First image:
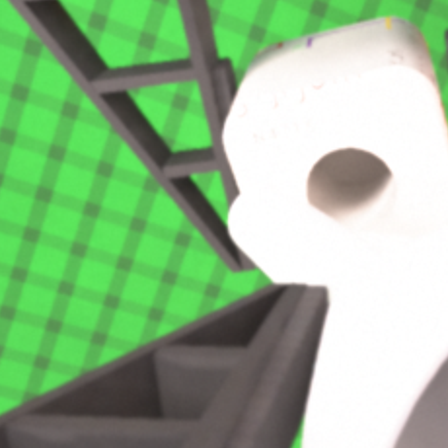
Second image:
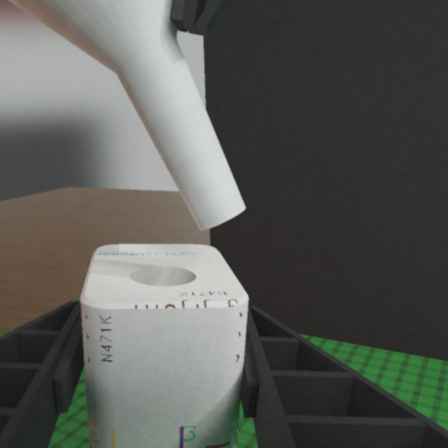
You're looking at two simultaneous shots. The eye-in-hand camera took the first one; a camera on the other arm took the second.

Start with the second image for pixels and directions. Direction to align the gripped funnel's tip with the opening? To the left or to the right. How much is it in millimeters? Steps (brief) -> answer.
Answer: Leading end at (222, 218), opening at (163, 275)
Gap along the axis ≈ 10.9 mm
Pushed straight in, it lands at (219, 280)
Its miss has a component of 56.1 px to the right
Scale that way ≈ 5.63 px/mm
Offset = 56.1 / 5.63 = 10.0 mm
Final answer: Left, 10.0 mm
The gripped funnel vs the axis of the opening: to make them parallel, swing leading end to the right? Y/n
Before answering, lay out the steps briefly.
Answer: Leading end at (222, 218)
30 mm back along its center line: (137, 38)
If it were straight, that would be at (233, 10)
The difference has a component of 95.9 px to the left
At about 6.78 px/mm, that's 95.9 / 6.78 = 14.1 mm
Its tail end leans asin(14.1 / 30) = 28° that way, so its leading end points to the right
Final answer: No
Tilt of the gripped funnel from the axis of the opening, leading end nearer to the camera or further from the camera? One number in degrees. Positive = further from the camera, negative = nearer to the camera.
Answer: -4
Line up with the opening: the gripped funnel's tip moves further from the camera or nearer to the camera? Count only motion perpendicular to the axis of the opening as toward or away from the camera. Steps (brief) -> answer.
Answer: The second image: leading end at (222, 218), opening at (163, 275)
The first image: leading end at (263, 218), opening at (351, 190)
Let g be the gap along the axis, d the offset away from the second image's camera, and s the offset to the right in the second image
s ≈ 10.0 mm
In the second image it looks 9.6 mm out along the axis: 0.95 g + 0.3 d - 0.02 s = 9.6
In the first image it looks 3.9 mm out along the axis: 0.35 g + 0.92 d + 0.18 s = 3.9
Solving: g = 10.9 mm, d = -1.9 mm
Final answer: Further
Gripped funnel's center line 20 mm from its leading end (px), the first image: (342, 280)
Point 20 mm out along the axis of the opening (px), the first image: (349, 252)
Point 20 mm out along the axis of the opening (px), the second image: (164, 159)
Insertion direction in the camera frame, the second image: [-0.03, 0.93, 0.37]
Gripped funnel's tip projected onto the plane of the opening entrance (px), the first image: (270, 186)
